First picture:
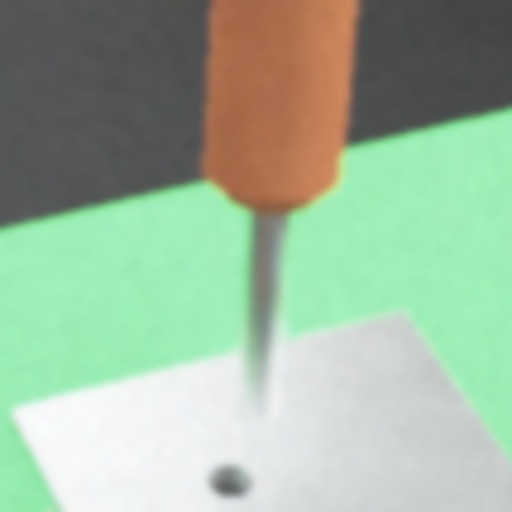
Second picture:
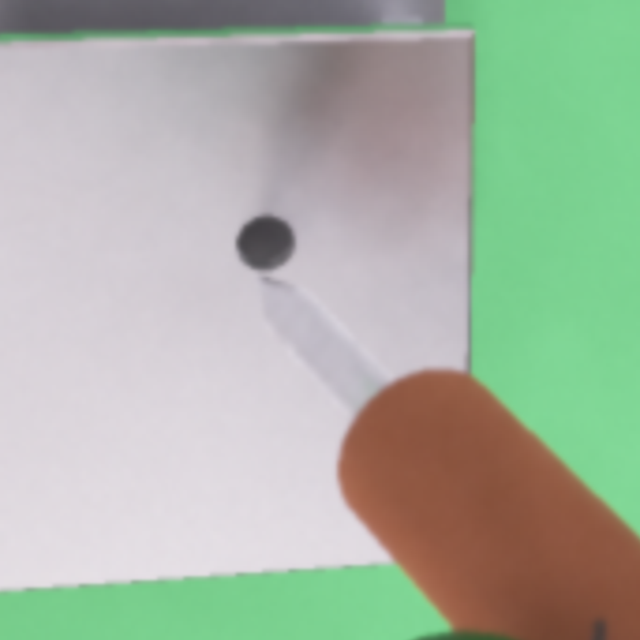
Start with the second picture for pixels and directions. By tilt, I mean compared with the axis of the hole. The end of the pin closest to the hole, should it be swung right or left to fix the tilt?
It should be swung right.
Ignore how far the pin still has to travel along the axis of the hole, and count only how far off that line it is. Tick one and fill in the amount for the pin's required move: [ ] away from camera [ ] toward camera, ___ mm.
Toward camera, 1.4 mm
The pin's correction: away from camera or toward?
Toward the camera.
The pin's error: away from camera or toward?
Away from the camera.
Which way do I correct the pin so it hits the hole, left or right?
right
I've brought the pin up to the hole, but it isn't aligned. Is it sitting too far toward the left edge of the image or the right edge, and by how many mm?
The left edge, 0.9 mm
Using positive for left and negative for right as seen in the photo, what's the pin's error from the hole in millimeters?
+0.9 mm
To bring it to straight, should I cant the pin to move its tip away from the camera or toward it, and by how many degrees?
Tip away from the camera, 8.3°
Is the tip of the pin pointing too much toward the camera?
Yes
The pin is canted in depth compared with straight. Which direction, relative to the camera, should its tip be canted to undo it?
Away from the camera
